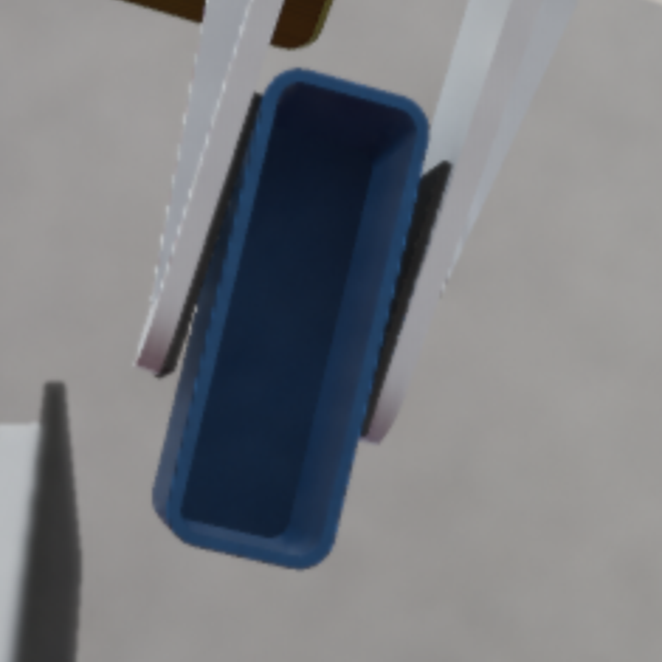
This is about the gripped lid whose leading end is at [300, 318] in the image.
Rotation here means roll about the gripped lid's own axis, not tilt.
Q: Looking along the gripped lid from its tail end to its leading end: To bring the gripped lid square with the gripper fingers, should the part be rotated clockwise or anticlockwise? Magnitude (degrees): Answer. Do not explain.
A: 4° anticlockwise
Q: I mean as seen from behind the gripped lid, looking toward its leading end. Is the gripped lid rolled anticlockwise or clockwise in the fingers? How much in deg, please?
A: 4° clockwise
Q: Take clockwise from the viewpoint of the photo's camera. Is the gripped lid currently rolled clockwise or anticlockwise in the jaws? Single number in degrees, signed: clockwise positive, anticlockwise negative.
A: -4
